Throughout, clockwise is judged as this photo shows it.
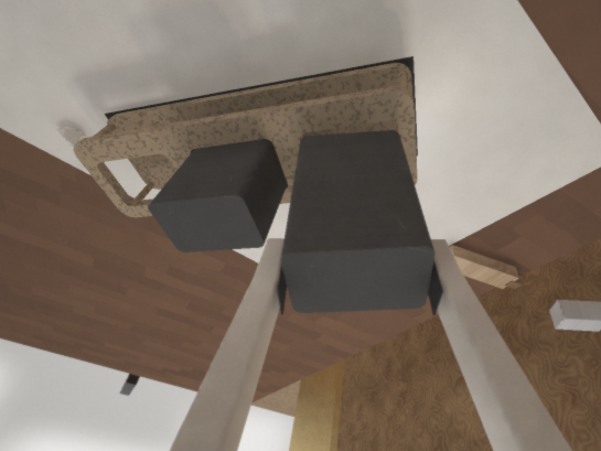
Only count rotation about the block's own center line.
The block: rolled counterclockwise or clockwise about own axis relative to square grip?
counterclockwise
